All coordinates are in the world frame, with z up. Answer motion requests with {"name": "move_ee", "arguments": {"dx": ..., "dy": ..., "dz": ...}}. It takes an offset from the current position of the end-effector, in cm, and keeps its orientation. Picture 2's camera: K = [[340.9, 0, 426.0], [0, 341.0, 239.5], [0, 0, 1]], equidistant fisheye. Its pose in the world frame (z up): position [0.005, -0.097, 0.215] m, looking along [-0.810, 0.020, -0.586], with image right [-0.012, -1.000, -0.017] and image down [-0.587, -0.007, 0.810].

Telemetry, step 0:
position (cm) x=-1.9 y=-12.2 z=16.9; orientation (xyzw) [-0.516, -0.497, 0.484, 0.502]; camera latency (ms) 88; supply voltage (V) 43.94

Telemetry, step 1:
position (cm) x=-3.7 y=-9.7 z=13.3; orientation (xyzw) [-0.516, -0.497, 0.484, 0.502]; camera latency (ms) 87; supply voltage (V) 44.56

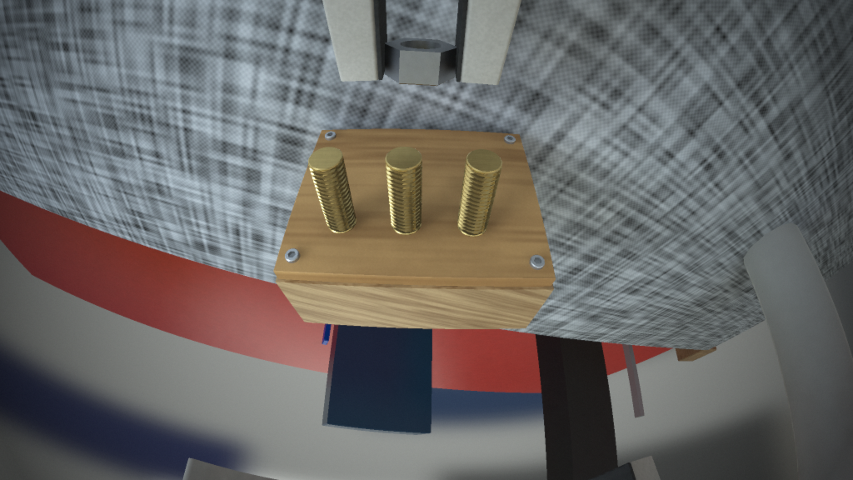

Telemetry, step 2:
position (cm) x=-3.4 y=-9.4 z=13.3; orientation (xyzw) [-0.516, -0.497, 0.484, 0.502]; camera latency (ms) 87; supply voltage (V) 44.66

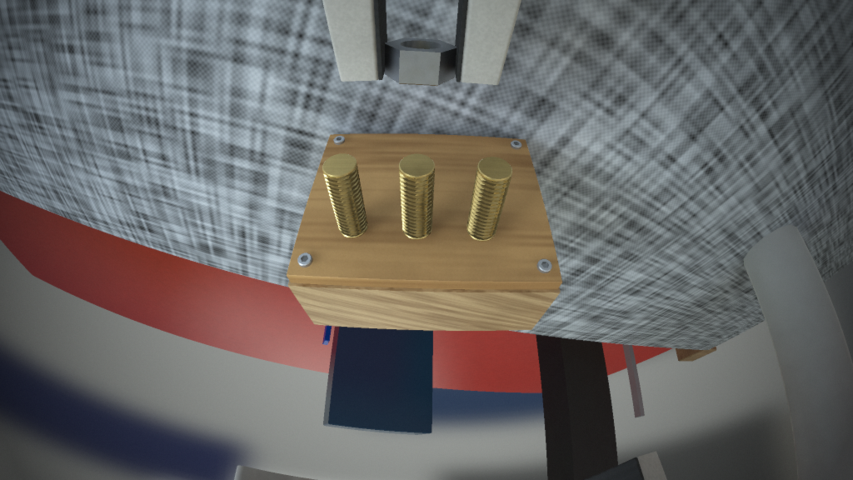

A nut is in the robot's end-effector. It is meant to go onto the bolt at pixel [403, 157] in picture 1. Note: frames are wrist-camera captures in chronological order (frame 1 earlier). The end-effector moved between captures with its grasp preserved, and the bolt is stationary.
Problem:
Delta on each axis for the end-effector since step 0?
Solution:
x=-1.5 y=2.8 z=-3.6
